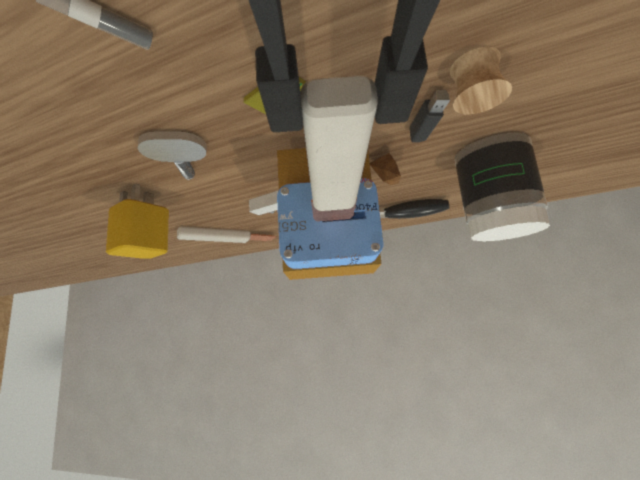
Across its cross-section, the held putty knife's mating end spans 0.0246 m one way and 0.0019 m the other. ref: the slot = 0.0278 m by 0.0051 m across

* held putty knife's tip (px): (333, 219)
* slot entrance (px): (344, 216)
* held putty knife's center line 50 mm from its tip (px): (334, 189)
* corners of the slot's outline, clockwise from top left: (322, 214), (365, 210), (366, 218), (322, 221)
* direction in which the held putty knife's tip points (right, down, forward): [0.02, 0.24, 0.97]
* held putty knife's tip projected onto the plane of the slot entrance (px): (333, 219)
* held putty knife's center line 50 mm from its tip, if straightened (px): (334, 189)
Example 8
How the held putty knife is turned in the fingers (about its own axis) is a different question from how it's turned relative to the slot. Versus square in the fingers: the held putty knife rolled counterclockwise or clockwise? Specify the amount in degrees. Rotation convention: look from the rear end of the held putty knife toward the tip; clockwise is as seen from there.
0.0 degrees
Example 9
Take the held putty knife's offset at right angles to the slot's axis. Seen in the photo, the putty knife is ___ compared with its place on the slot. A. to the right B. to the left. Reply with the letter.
B
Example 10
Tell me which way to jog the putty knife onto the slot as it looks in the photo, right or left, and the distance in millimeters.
Right, 6.8 millimeters
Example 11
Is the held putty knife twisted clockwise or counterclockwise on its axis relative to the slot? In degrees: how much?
0.0 degrees
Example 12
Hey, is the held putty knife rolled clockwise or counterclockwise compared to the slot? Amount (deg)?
0.0 degrees
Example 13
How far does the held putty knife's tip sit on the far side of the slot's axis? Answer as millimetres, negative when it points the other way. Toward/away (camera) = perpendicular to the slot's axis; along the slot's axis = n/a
-3.0
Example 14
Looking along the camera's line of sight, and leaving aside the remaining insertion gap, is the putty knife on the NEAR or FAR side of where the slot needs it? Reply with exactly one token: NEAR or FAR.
NEAR
